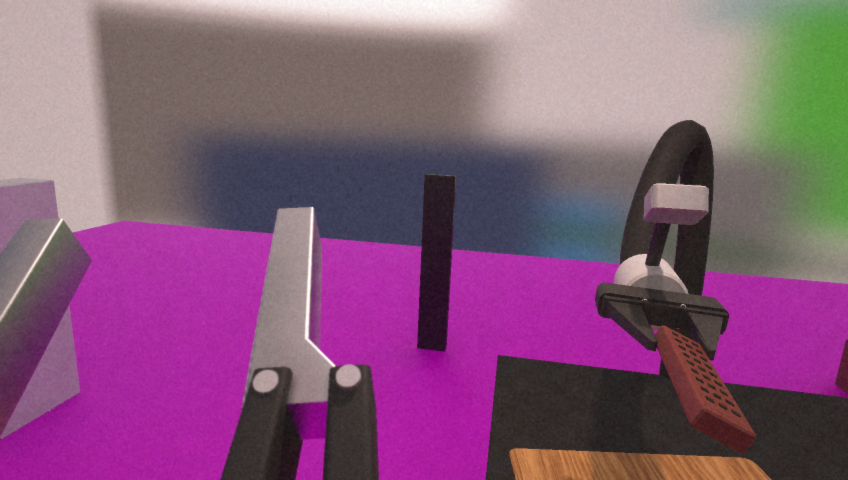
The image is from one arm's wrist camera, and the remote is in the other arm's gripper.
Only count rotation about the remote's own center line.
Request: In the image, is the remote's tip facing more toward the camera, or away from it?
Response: Toward

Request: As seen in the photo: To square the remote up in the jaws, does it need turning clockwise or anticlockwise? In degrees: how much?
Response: Anticlockwise, 21.3°

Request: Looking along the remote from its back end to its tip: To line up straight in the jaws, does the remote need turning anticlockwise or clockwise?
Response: Clockwise

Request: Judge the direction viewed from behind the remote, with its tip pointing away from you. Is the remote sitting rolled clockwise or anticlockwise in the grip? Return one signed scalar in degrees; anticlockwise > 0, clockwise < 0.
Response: 21.3
